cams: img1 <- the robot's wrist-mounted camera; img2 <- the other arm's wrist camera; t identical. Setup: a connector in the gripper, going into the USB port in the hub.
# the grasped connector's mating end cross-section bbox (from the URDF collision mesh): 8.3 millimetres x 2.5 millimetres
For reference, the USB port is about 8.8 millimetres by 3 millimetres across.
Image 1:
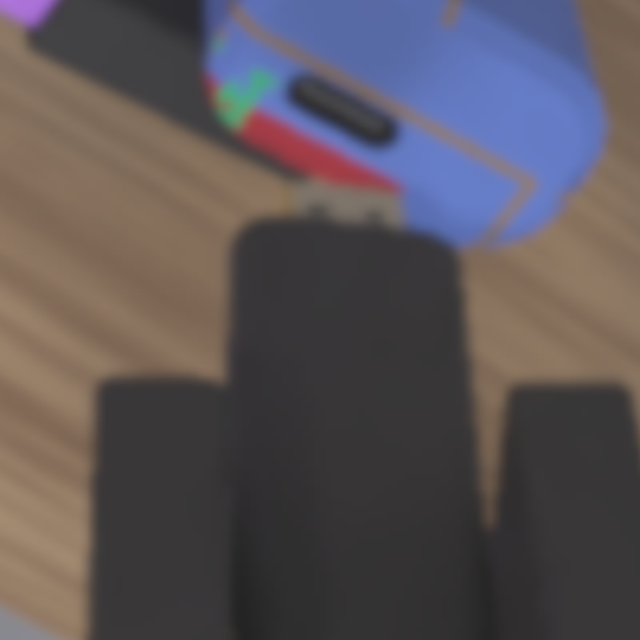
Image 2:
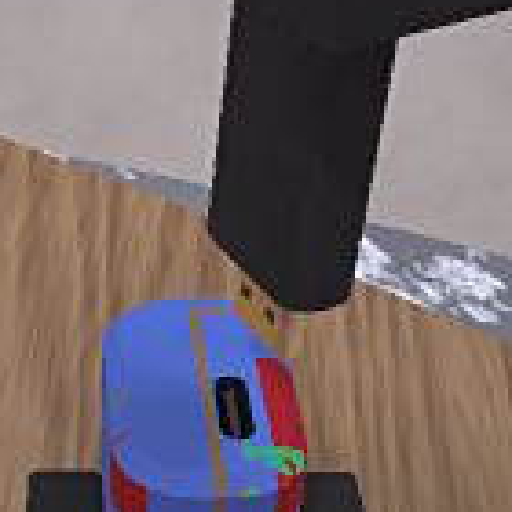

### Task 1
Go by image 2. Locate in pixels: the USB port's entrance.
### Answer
(233, 406)
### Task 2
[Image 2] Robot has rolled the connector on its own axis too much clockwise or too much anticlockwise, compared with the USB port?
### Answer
anticlockwise
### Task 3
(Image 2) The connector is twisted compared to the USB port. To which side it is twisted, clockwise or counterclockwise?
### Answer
Counterclockwise
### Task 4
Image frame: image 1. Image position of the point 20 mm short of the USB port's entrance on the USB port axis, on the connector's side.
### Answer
(358, 277)
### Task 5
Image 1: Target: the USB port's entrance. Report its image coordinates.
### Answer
(342, 112)
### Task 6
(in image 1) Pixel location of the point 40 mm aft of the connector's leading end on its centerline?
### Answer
(358, 615)
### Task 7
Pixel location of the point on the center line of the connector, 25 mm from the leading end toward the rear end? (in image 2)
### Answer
(306, 66)
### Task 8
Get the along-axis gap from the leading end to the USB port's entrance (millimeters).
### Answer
7.0 mm
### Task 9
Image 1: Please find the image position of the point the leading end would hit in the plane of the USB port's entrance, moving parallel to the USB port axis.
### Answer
(336, 144)
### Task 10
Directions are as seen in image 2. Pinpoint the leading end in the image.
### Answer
(265, 333)
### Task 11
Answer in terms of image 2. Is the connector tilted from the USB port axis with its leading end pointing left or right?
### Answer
left
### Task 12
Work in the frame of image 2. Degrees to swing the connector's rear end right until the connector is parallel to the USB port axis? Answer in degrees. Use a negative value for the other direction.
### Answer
-3
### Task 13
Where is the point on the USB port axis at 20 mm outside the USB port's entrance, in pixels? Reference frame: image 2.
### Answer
(251, 208)
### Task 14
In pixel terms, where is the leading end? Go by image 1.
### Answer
(342, 199)
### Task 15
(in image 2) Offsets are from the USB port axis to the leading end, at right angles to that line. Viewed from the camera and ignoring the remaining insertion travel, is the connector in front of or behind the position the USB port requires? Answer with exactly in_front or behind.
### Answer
behind
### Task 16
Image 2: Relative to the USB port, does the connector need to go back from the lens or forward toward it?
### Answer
Forward toward the lens, 1.4 mm.
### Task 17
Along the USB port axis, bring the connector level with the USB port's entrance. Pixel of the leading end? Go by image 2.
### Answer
(259, 399)
